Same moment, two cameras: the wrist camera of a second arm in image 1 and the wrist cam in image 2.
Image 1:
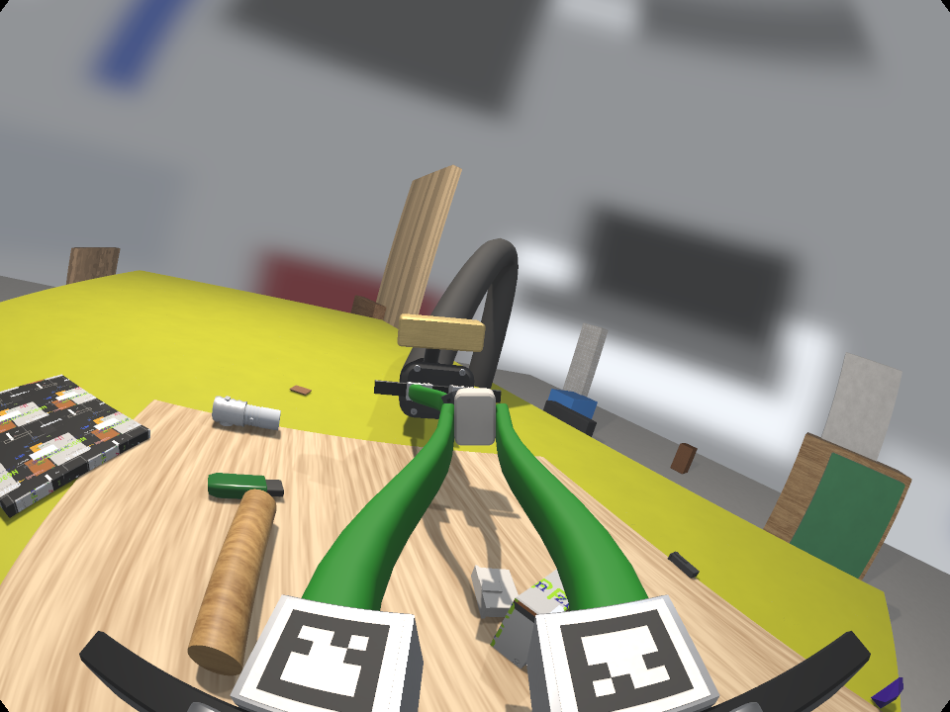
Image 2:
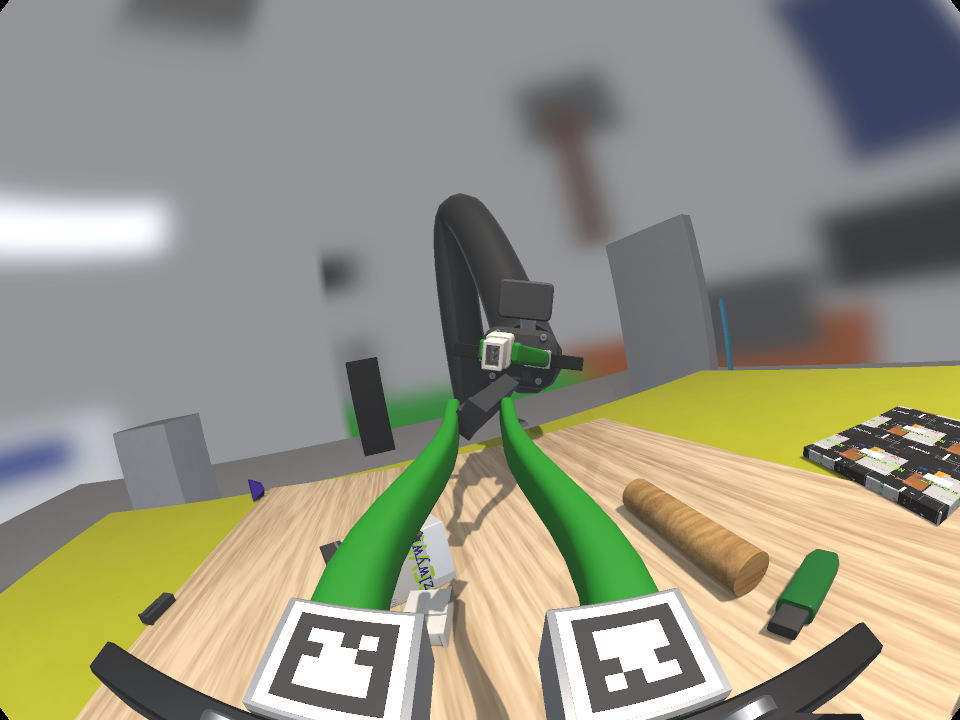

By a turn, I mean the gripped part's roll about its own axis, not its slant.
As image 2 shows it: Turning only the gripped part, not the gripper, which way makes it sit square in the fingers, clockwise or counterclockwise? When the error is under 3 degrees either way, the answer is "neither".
Counterclockwise
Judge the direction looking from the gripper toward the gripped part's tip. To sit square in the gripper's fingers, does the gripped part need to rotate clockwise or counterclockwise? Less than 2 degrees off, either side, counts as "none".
Counterclockwise
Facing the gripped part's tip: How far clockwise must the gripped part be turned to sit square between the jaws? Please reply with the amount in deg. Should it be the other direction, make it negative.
30.3
